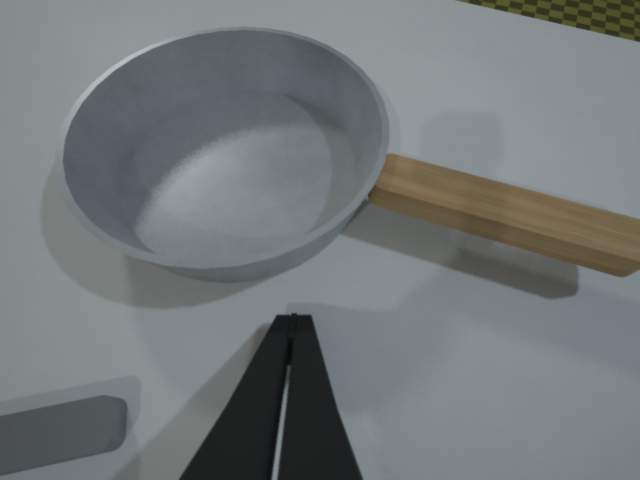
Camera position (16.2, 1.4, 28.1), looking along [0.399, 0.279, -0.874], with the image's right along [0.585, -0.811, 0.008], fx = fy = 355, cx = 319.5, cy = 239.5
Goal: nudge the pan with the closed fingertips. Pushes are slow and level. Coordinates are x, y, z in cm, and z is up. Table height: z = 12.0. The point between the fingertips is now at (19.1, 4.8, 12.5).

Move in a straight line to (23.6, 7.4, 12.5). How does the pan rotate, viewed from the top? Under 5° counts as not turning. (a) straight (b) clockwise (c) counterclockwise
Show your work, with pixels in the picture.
The push goes from (294, 325) to (306, 225).
In the picture, it goes mostly up.
The center of mass is at (252, 161). Projected to the push's height, it's at (254, 169).
The push's line passes right of the center of mass.
Pushing up, right of the center of mass, turns it counterclockwise.
Answer: c
